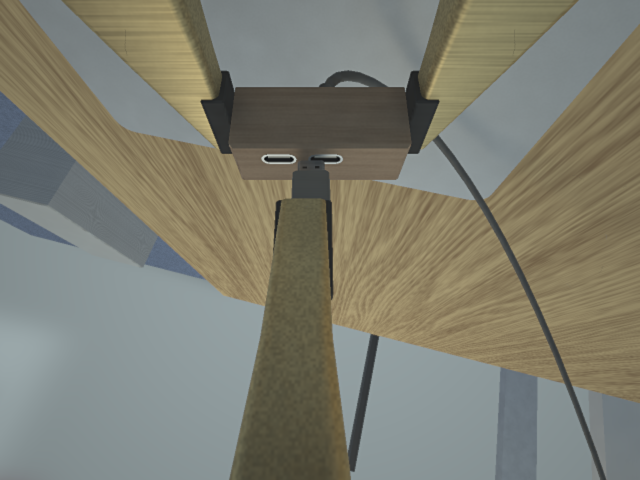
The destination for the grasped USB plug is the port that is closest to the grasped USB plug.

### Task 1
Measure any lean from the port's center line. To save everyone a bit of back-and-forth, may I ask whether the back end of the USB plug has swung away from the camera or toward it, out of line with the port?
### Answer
Toward
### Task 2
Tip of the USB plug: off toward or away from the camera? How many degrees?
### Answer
Away, 15°
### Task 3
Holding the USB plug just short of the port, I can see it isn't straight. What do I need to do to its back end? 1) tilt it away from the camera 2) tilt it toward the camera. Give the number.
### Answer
1
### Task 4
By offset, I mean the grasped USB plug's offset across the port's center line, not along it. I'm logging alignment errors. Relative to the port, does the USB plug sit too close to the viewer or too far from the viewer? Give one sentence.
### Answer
It sits too far from the viewer.
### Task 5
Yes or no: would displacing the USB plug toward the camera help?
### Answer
Yes
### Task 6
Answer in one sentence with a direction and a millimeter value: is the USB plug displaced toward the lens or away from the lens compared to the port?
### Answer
It is displaced 1.5 mm away from the lens.
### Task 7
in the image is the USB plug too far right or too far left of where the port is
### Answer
too far left
